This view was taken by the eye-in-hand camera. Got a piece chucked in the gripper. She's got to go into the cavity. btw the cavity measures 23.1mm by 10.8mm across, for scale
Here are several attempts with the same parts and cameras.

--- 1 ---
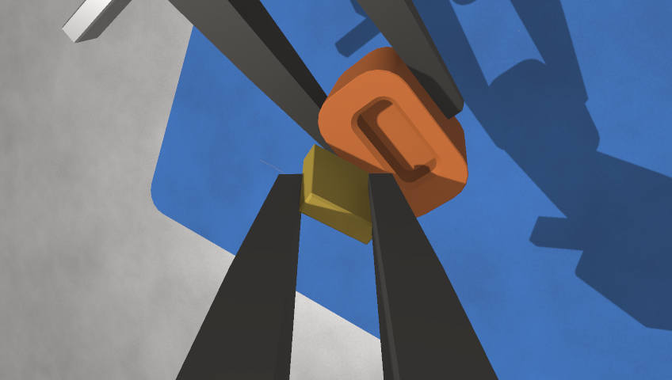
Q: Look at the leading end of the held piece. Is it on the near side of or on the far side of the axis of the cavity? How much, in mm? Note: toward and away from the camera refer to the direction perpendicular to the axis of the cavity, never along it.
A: Far side, 10 mm

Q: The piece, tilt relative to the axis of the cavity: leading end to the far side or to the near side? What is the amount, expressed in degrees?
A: Near side, 1.1°

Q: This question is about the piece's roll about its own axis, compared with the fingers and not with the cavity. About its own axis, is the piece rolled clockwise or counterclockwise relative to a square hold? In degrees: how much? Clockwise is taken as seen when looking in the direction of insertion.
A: Clockwise, 31.7°

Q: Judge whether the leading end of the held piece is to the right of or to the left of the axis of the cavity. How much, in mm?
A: Left, 13 mm

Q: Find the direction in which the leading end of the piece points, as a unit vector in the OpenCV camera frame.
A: [0.00, -0.53, 0.85]

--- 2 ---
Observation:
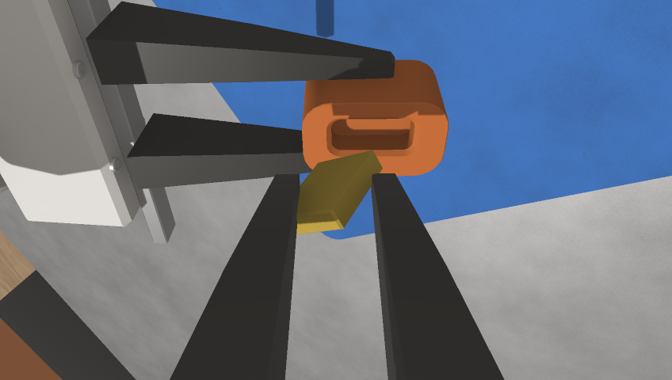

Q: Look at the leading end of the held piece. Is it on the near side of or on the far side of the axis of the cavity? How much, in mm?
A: Near side, 2 mm

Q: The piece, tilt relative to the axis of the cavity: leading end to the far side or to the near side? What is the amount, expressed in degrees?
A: Far side, 3.0°

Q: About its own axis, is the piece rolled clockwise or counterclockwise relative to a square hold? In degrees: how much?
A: Counterclockwise, 31.2°

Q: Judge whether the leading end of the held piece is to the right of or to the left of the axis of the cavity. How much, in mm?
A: Left, 7 mm

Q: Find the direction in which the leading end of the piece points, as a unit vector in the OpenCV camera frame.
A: [0.44, -0.60, 0.67]
